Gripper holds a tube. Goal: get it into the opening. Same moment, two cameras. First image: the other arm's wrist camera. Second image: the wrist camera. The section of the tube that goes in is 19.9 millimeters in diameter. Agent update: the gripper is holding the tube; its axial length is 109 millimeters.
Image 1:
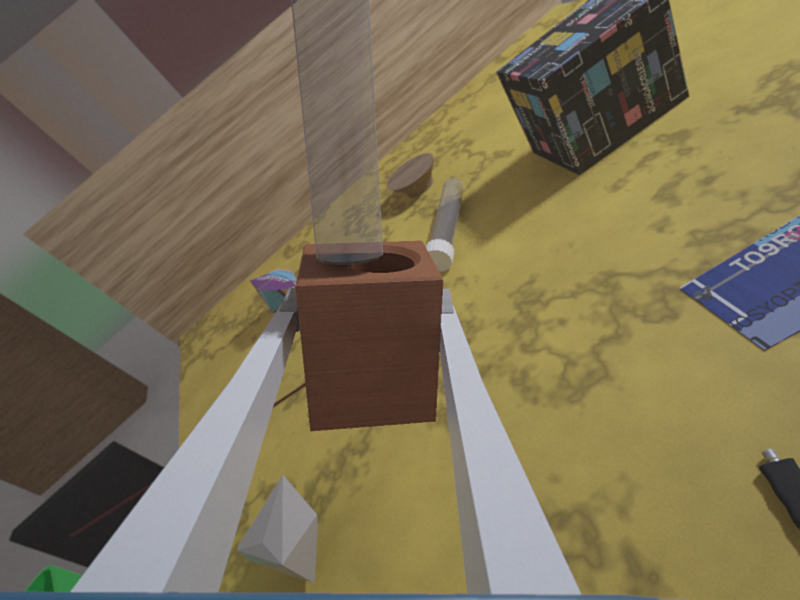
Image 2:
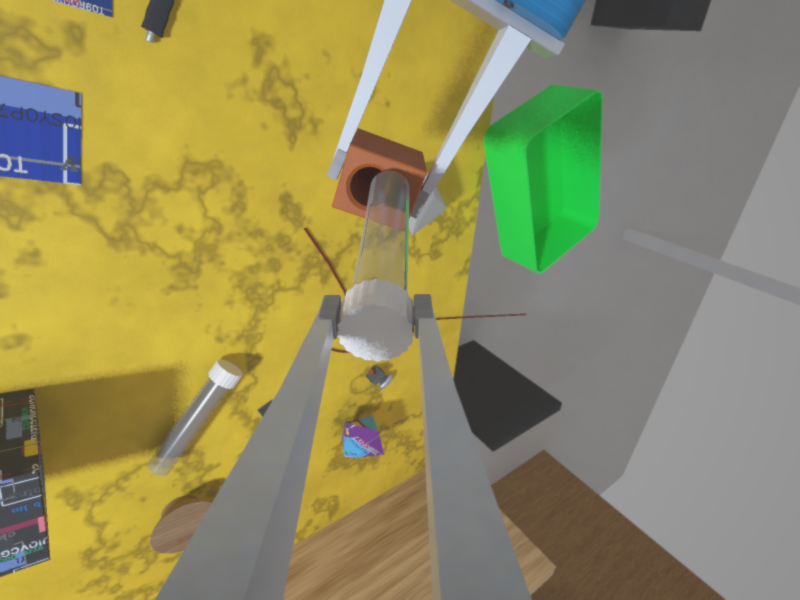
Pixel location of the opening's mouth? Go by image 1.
(381, 257)
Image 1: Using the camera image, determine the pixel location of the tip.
(350, 258)
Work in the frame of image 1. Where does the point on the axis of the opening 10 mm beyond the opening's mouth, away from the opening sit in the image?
(380, 226)
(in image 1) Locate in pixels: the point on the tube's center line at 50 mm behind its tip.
(336, 74)
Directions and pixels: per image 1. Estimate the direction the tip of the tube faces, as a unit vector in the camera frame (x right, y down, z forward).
[0.04, 0.96, 0.28]
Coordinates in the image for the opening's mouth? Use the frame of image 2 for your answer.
(370, 188)
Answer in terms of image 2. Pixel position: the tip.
(390, 188)
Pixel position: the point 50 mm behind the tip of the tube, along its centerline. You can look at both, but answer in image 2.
(385, 239)
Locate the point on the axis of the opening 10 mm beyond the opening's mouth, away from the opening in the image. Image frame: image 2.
(368, 193)
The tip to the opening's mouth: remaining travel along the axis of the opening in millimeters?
1.6 mm
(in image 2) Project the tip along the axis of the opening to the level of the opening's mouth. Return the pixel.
(390, 187)
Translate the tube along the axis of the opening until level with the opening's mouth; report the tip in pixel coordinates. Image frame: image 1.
(350, 263)
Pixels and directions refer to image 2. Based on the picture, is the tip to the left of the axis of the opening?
No
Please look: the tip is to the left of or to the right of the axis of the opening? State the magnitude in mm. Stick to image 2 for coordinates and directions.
Right, 10.2 mm
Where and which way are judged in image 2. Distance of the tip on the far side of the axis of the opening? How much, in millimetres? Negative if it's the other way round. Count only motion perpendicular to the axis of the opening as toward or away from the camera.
-2.1
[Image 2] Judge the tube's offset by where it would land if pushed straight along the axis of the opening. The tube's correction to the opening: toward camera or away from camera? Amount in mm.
Away from camera, 2.1 mm.
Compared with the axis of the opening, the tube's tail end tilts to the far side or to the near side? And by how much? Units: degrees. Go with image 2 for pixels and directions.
Far side, 10°
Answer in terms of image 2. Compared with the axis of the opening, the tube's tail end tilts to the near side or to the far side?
Far side
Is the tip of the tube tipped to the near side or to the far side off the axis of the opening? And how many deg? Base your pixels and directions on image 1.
Near side, 9°
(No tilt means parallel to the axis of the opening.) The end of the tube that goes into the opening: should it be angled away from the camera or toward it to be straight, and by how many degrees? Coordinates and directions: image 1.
Away from the camera, 9°
